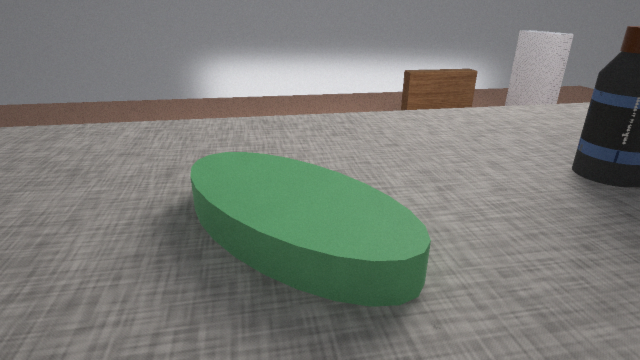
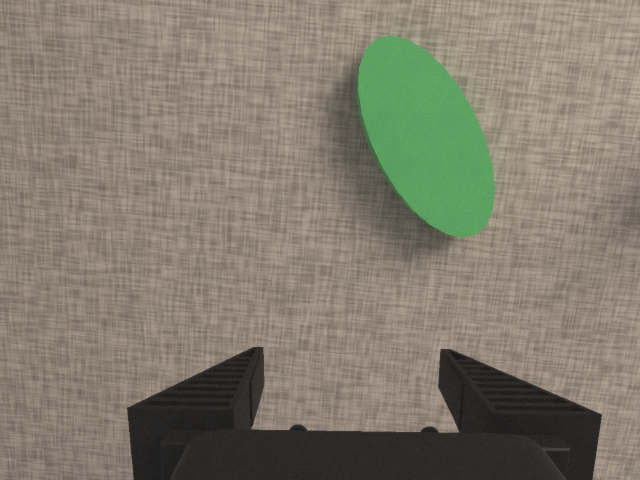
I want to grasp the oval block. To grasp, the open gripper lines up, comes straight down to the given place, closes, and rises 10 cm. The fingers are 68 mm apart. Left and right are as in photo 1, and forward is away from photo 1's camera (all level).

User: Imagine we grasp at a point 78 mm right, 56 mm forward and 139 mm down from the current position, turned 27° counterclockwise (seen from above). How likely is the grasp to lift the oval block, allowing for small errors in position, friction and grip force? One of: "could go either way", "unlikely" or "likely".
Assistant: could go either way
